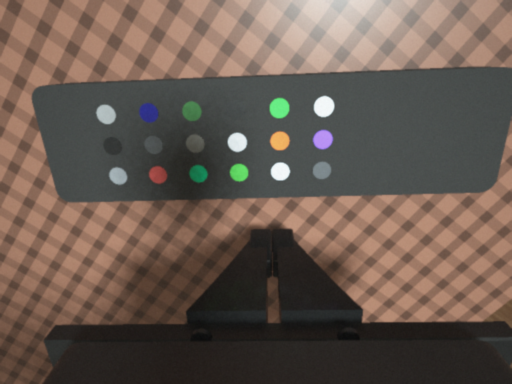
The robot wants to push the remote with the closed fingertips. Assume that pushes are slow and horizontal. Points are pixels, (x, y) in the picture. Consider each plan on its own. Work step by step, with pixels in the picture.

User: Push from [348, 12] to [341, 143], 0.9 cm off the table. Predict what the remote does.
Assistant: Center of mass: [269, 136]
Looking along the push, its line passes 2.9 cm left of the center of mass.
Pushing on the left turns it clockwise.
Answer: It slides, and turns clockwise by about 20° (seen from above).

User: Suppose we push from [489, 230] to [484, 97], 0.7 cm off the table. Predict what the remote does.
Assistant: Center of mass: [269, 136]
Looking along the push, its line passes 8.4 cm right of the center of mass.
Pushing on the right turns it counterclockwise.
Answer: It slides, and turns counterclockwise by about 20° (seen from above).

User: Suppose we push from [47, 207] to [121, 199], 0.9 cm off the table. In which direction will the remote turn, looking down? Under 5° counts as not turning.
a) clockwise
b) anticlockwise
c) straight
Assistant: Center of mass: [269, 136]
Looking along the push, its line passes 2.0 cm right of the center of mass.
The fingertip meets that side 74° from head-on, so it slides along it, and the force ends up near the center of mass.
Answer: c

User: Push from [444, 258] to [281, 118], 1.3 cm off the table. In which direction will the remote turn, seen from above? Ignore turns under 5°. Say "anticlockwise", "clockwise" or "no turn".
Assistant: Center of mass: [269, 136]
Looking along the push, its line passes 0.9 cm right of the center of mass.
Pushing on the right turns it counterclockwise.
Answer: anticlockwise

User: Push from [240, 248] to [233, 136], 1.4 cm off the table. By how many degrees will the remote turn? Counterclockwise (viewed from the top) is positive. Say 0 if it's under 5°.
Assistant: Center of mass: [269, 136]
Looking along the push, its line passes 1.4 cm left of the center of mass.
Pushing on the left turns it clockwise.
Answer: -13
